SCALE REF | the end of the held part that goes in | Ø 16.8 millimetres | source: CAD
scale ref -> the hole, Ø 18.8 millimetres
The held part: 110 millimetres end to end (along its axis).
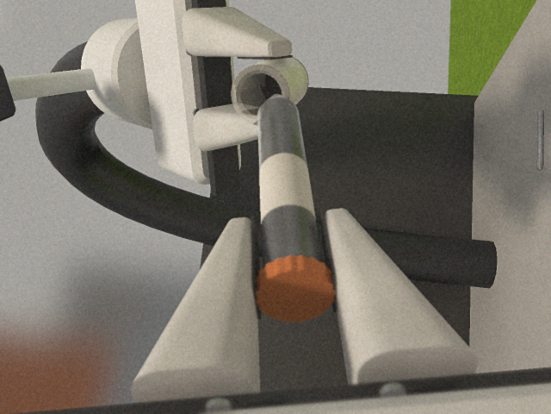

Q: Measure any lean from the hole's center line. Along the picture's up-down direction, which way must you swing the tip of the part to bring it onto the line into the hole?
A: Downward
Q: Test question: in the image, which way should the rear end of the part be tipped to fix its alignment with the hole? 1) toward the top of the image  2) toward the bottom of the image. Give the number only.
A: 1
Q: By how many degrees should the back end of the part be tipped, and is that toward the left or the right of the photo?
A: 14°, toward the left.
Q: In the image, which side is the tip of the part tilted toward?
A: Left
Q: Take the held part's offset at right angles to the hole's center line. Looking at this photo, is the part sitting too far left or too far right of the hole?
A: It's sitting too far right.
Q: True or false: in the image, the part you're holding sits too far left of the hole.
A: False
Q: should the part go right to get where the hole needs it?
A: no
